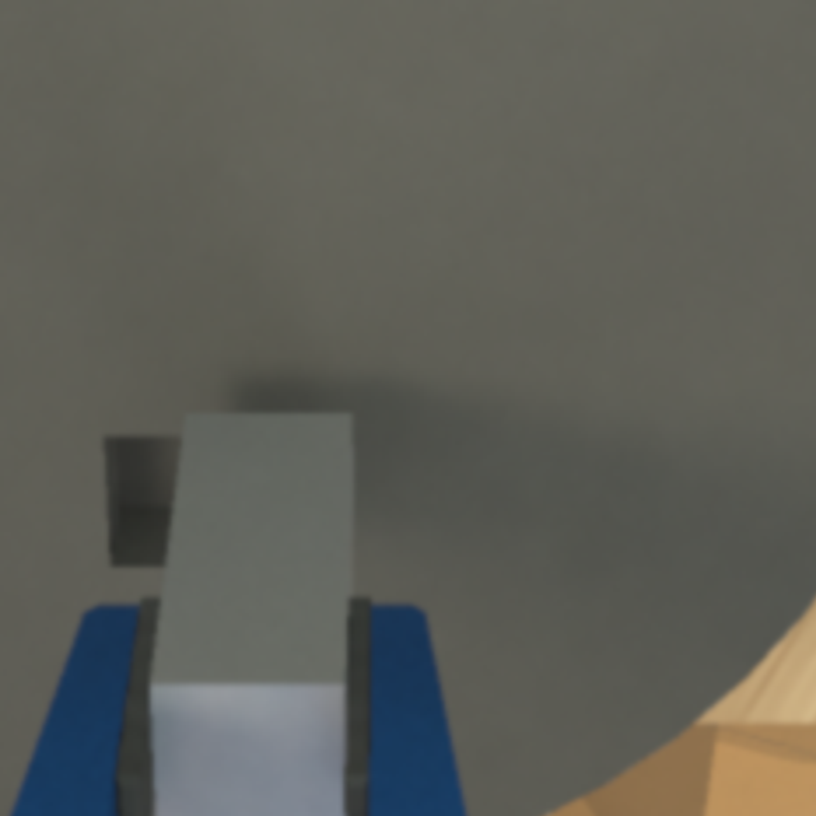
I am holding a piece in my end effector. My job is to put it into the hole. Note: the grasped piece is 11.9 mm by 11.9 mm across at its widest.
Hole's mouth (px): (187, 502)
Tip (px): (270, 481)
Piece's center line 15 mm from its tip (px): (259, 631)
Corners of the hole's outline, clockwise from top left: (103, 436), (266, 436), (269, 567), (110, 567)
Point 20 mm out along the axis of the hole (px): (162, 702)
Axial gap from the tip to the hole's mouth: 5.2 mm
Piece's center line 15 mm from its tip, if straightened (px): (259, 631)

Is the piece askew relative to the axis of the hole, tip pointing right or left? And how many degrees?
0 degrees

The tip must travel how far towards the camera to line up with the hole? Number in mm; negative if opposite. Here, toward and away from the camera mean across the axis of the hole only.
-6.9

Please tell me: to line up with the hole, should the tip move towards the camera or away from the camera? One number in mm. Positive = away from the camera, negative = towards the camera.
6.9
